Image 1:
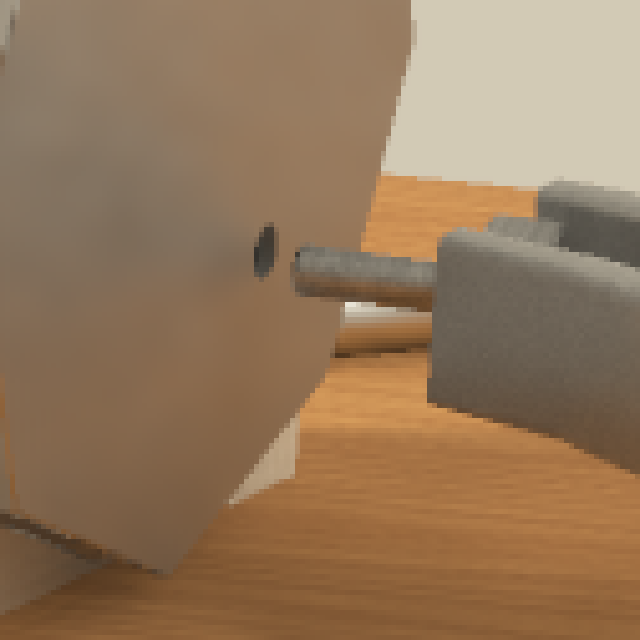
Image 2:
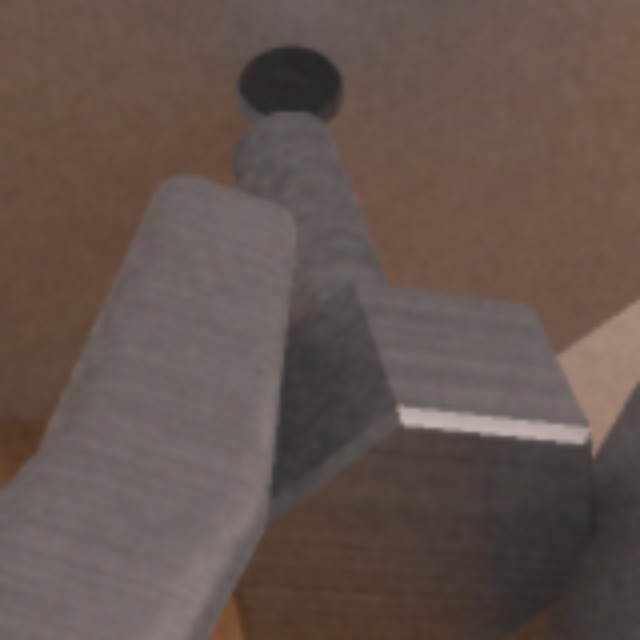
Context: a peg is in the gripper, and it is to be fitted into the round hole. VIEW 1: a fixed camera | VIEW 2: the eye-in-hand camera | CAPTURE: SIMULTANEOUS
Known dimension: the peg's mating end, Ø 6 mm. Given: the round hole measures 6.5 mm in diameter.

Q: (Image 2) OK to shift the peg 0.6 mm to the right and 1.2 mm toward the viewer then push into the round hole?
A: Not yet. Swing the peg's rear end 11 degrees to the left and 5 degrees toward the viewer, pivoting on its tip. Then make that move, and slide it straight in.

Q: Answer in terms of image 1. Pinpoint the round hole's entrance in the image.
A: [265, 251]

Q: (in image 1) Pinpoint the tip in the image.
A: [295, 269]

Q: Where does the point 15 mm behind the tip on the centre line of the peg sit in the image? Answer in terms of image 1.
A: [423, 286]

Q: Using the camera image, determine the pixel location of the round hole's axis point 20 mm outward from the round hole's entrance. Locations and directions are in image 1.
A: [424, 283]

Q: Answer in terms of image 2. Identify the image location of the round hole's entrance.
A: [290, 92]

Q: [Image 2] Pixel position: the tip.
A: [280, 146]

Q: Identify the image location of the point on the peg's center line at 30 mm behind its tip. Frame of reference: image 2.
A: [421, 559]

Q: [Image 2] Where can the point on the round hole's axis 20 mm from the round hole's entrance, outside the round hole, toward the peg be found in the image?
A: [296, 304]

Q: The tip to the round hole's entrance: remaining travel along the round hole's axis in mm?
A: 4.0 mm

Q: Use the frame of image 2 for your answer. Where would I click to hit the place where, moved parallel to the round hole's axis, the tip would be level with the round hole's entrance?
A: [279, 109]

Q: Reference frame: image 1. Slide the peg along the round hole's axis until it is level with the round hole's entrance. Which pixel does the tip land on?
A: [264, 263]
